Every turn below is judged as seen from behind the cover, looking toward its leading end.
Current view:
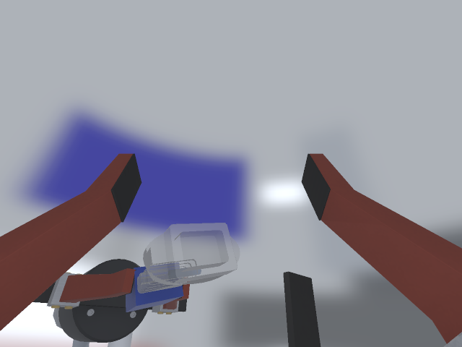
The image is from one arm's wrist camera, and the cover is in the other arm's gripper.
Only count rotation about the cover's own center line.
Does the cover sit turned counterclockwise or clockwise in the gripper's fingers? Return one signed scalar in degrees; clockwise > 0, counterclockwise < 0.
13

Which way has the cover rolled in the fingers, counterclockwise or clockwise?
clockwise
